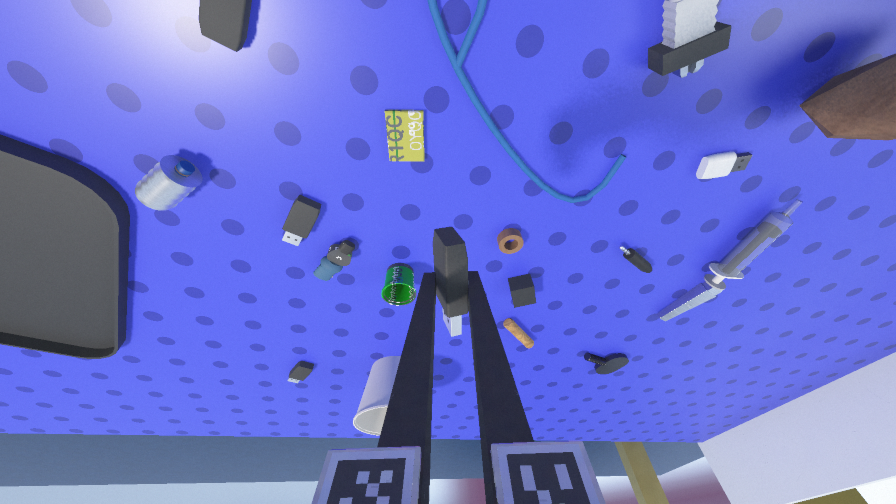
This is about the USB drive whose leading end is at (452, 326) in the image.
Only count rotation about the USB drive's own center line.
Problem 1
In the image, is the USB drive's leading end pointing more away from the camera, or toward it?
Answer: Away
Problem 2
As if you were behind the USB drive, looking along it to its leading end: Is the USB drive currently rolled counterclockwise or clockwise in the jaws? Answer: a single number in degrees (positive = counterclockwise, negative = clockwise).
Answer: 17
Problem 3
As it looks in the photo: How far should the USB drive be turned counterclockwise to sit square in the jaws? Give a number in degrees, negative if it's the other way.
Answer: -17
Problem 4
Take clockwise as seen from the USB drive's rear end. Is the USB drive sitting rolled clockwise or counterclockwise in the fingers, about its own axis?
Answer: Counterclockwise
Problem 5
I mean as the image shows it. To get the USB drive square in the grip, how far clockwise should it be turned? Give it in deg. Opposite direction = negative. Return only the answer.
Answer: 17
